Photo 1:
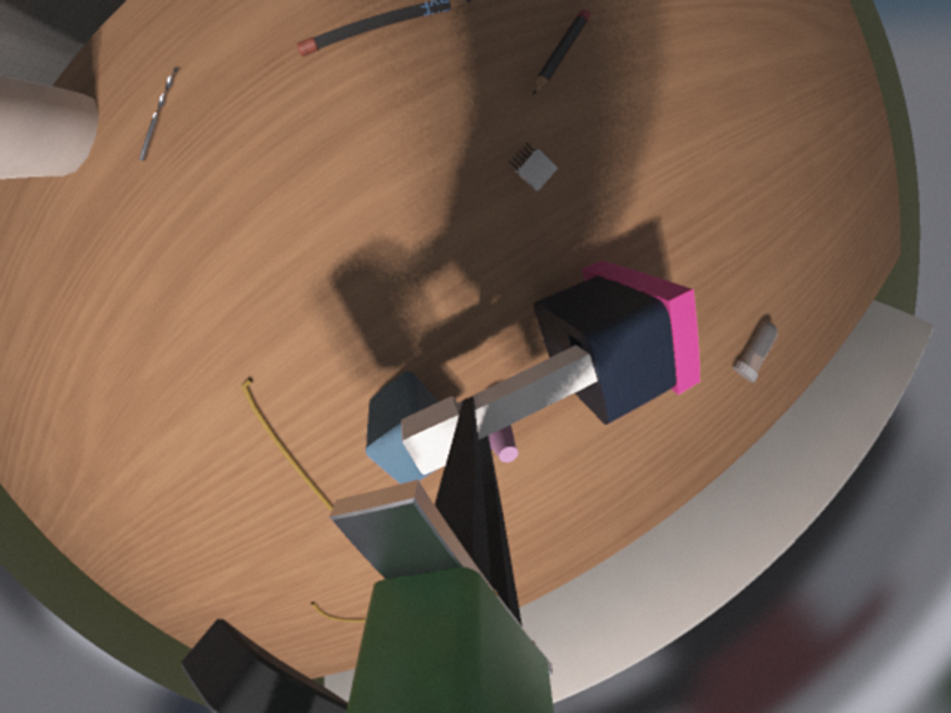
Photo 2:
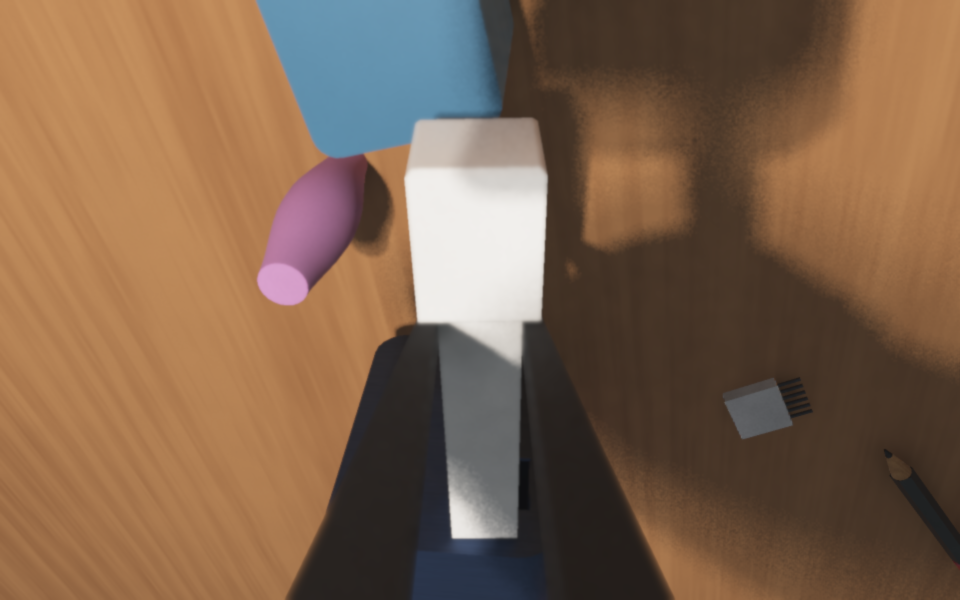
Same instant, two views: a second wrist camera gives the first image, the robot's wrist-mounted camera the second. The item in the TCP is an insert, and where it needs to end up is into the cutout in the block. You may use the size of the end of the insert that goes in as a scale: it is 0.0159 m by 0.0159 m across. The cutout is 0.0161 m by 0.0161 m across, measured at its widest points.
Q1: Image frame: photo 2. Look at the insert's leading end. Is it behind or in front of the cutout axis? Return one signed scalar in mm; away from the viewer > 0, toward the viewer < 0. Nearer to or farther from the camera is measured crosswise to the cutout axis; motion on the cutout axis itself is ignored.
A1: -9.7
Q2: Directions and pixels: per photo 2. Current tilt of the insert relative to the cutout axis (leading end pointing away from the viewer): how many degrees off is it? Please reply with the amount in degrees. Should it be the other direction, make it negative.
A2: 0
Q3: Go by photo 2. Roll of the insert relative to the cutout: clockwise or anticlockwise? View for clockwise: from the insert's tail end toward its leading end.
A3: Anticlockwise
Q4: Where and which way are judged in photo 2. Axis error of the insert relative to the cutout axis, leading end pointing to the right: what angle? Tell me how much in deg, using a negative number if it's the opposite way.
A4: 1
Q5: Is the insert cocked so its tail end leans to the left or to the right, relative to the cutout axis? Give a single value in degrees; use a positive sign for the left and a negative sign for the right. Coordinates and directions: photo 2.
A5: 1
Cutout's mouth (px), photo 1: [577, 350]
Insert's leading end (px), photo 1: [586, 362]
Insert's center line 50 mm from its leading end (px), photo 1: [500, 405]
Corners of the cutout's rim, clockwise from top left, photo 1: [567, 333], [580, 342], [587, 368], [573, 357]
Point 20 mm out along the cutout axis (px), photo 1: [544, 365]
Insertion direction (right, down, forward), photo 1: [0.91, -0.40, 0.05]
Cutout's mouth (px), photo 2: [498, 481]
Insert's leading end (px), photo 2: [484, 510]
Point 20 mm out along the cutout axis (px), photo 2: [500, 429]
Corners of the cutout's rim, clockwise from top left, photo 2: [471, 456], [529, 460], [528, 508], [465, 504]
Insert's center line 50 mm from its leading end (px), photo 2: [481, 364]
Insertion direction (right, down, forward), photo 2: [-0.01, 0.81, 0.59]
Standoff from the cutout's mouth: 0.4 mm
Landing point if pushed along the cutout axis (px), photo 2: [484, 511]
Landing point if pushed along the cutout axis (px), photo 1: [586, 362]
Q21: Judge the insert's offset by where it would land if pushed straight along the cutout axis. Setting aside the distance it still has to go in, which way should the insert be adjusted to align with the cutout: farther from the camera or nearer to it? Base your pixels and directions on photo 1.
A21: Farther
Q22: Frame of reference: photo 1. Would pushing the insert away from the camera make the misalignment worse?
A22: No
